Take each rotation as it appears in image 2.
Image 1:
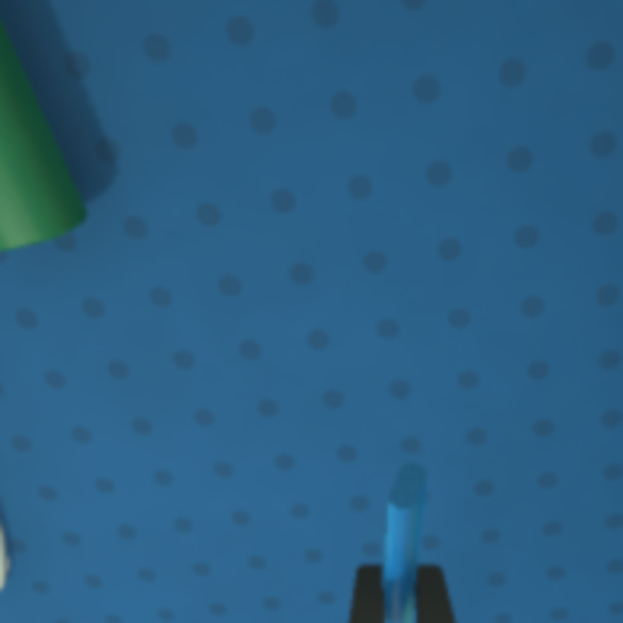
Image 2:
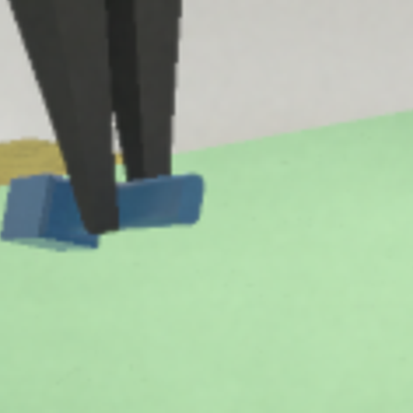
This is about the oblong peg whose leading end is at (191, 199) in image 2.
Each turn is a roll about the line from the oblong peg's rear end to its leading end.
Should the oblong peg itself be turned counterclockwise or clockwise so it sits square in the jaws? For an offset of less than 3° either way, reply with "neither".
Counterclockwise
